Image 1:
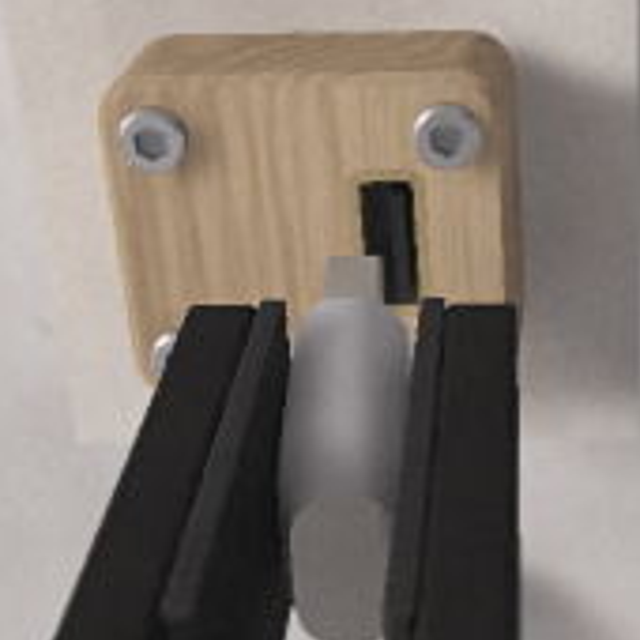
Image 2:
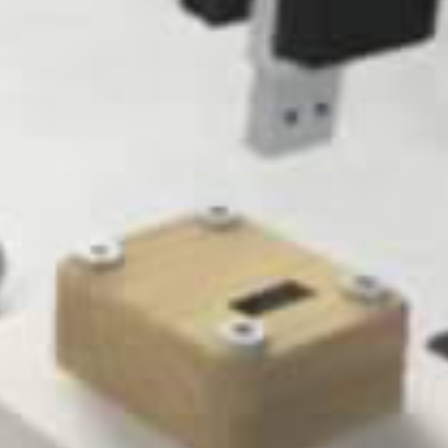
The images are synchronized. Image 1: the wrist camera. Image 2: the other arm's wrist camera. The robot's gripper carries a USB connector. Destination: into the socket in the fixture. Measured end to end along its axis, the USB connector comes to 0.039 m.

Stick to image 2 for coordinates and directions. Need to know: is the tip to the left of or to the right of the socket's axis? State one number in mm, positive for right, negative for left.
1.0
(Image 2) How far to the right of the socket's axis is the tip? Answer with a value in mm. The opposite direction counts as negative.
1.0
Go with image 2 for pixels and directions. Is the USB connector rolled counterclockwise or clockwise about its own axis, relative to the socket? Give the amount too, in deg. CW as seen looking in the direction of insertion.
1° clockwise
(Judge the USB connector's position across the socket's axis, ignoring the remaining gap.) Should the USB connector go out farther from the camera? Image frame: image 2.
No
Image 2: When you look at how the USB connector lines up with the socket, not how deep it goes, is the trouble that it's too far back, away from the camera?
Yes
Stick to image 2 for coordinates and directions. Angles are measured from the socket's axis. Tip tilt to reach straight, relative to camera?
5° toward the camera.
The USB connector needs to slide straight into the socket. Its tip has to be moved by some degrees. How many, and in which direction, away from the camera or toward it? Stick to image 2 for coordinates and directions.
5 degrees, toward the camera.
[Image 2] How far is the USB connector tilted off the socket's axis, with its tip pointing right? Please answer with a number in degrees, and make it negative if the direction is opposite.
-5
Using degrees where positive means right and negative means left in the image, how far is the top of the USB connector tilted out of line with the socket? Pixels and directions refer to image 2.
5°
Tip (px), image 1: (357, 321)
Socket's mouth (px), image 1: (389, 244)
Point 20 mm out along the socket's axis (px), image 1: (361, 333)
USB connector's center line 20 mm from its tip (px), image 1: (352, 433)
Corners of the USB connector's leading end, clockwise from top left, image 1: (326, 255), (381, 254), (387, 384), (335, 386)
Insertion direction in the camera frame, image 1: [0.03, -0.48, 0.88]
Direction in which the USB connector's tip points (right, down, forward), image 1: [-0.08, -0.48, 0.87]
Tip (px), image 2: (288, 145)
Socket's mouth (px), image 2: (271, 299)
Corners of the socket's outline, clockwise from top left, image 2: (222, 304), (290, 279), (319, 294), (251, 320)
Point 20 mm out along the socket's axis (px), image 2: (279, 156)
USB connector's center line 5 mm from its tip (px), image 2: (293, 110)
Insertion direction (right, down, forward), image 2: [0.00, 0.97, 0.25]
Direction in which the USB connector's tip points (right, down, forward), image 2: [-0.06, 0.94, 0.34]
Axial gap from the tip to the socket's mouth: 21.1 mm
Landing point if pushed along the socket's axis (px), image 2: (279, 295)
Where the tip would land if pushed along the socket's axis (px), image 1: (387, 228)
